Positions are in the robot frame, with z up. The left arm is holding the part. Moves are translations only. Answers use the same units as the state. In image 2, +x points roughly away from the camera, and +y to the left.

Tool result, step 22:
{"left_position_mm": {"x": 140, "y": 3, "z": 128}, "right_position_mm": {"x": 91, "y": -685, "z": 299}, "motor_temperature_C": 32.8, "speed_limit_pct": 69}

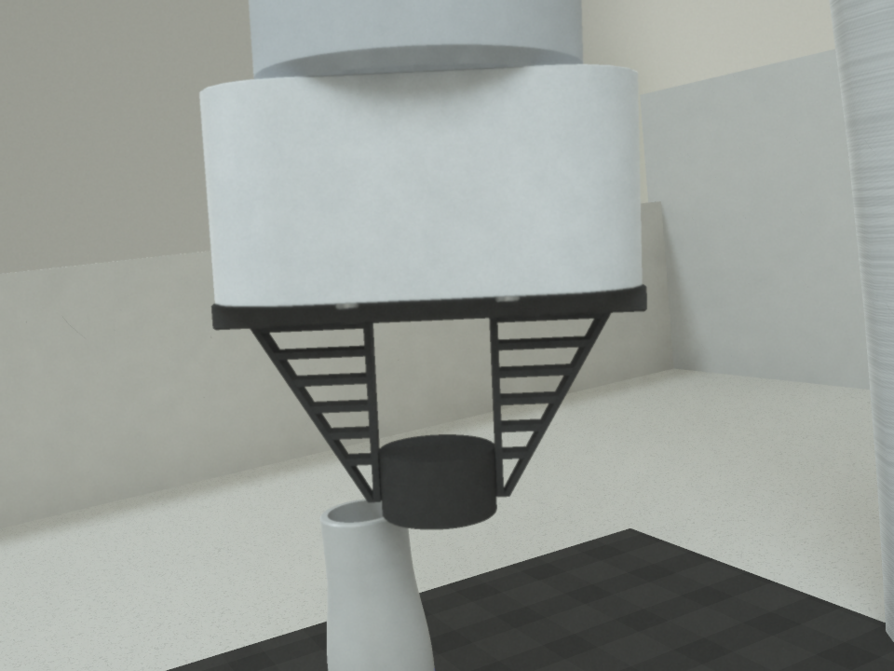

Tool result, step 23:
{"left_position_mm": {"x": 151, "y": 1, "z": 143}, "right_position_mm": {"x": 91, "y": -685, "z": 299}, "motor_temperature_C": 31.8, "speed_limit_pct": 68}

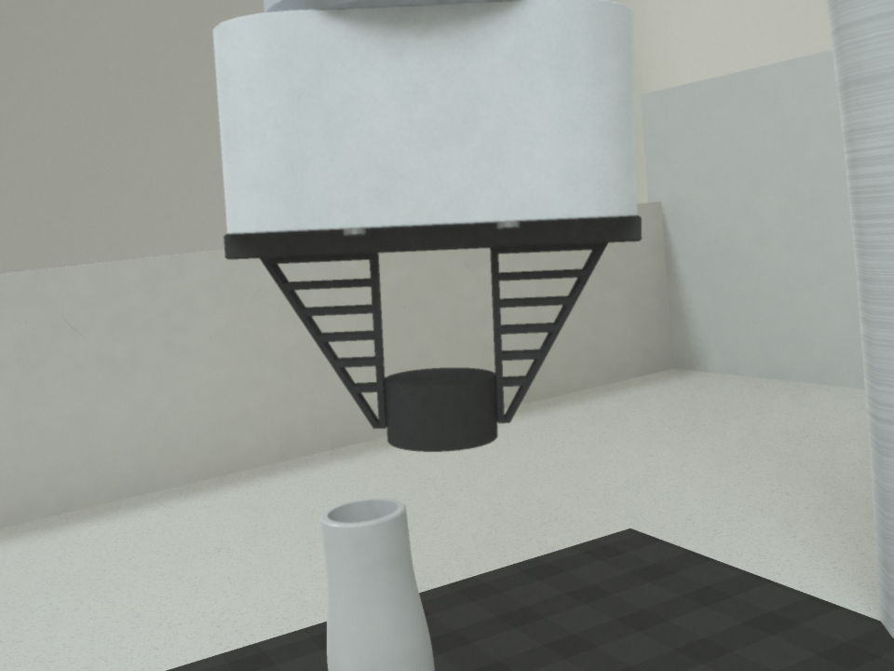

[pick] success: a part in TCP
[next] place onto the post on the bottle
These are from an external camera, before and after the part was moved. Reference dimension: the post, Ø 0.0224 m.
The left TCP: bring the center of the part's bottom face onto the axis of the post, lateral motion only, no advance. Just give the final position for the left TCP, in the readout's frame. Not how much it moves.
{"x": 159, "y": 24, "z": 143}

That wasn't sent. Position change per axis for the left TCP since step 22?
{"x": 11, "y": -2, "z": 15}
